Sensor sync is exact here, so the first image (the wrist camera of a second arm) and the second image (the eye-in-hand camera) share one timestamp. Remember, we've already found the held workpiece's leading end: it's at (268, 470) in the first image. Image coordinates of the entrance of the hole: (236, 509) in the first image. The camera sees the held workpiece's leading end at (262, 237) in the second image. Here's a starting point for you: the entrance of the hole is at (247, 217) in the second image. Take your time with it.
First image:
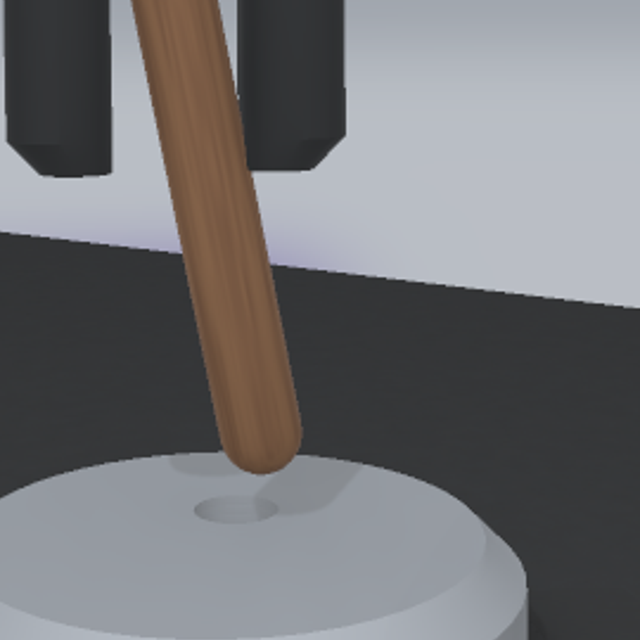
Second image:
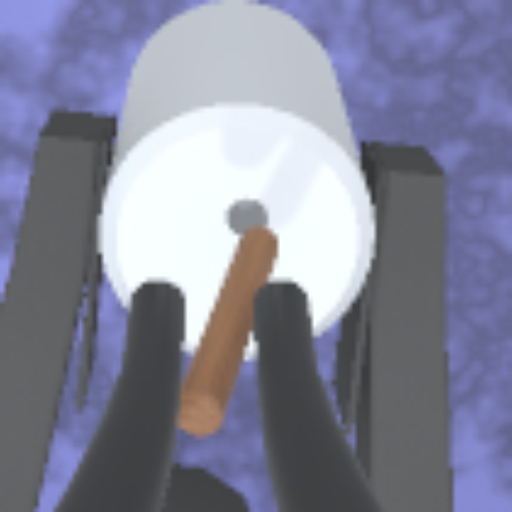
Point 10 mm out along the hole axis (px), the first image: (234, 350)
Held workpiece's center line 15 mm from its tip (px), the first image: (221, 234)
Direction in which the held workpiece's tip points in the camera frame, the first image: [0.19, 0.97, 0.12]
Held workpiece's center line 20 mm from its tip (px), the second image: (234, 314)
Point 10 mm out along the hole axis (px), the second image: (248, 250)
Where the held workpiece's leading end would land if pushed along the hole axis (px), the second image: (261, 228)
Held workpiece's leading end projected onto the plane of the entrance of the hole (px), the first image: (269, 515)
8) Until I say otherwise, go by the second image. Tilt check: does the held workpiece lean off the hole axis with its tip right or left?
Right
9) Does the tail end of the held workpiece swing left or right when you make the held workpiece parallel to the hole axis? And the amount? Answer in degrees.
11° right
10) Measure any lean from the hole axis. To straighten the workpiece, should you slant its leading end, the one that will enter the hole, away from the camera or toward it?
away
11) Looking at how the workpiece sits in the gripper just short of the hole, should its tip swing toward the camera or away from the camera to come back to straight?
Its tip should swing 2° away from the camera.
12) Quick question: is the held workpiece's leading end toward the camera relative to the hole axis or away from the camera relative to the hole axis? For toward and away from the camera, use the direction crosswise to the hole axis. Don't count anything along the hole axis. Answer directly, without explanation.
Away
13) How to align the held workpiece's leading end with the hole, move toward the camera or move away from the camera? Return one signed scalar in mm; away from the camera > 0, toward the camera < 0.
-2
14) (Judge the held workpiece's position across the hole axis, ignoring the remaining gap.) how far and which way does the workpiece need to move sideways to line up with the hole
2 mm left
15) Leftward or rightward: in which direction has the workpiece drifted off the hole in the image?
Rightward
